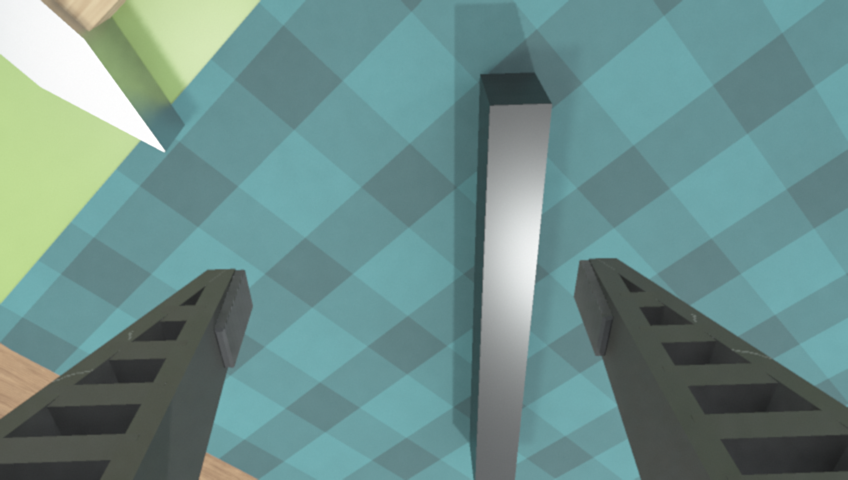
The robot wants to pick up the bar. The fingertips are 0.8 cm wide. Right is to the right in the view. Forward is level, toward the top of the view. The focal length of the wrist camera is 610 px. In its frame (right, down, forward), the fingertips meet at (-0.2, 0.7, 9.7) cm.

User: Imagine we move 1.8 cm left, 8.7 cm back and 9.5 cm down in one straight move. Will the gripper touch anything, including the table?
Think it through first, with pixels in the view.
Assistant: Path of the gripper's tip: (413, 282) to (361, 311)
Height above the table: 12.2 cm to 2.7 cm
Nothing is in the way.
Answer: No.
